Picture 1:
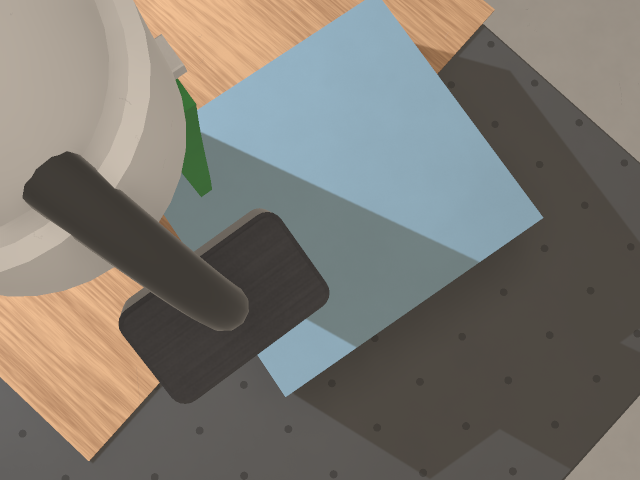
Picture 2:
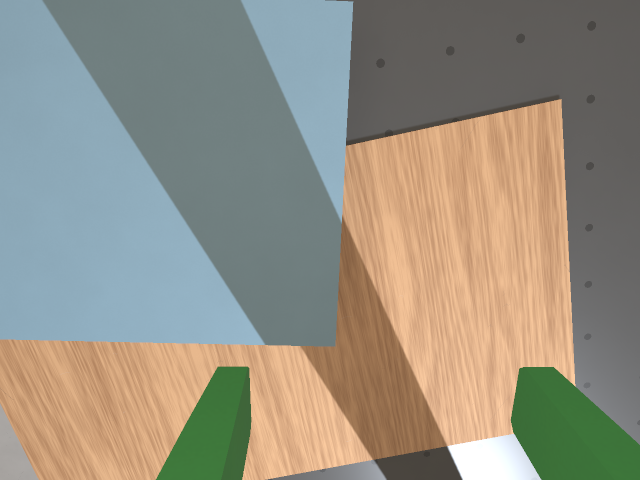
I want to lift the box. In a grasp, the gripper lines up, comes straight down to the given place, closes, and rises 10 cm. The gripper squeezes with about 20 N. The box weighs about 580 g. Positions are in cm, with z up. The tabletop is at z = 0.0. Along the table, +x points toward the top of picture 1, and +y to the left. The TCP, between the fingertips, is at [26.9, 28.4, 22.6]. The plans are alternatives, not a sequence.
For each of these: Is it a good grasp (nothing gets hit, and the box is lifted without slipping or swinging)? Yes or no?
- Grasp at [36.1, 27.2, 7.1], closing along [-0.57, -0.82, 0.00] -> No
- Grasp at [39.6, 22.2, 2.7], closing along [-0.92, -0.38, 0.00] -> No
